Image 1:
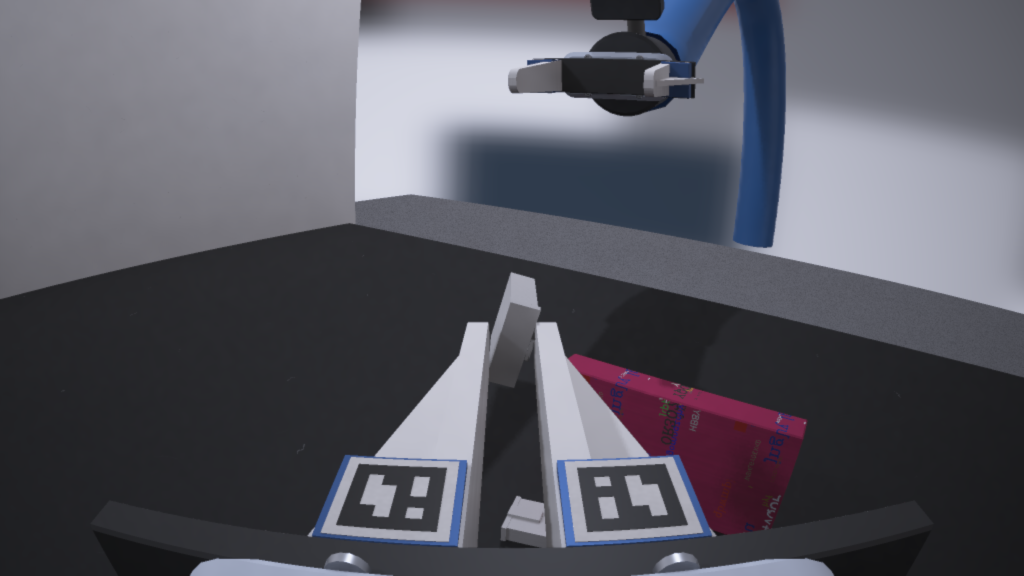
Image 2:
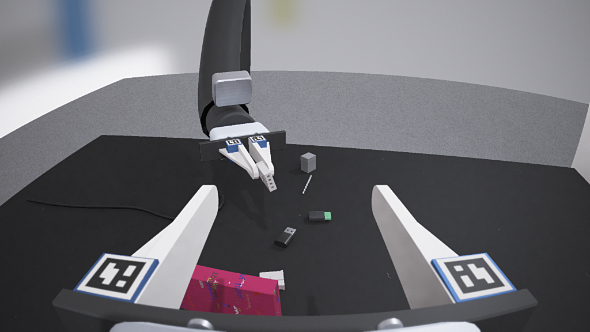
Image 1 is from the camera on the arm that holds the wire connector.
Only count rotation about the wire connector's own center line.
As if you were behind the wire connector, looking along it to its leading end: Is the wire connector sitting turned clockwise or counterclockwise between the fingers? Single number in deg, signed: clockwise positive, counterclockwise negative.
17
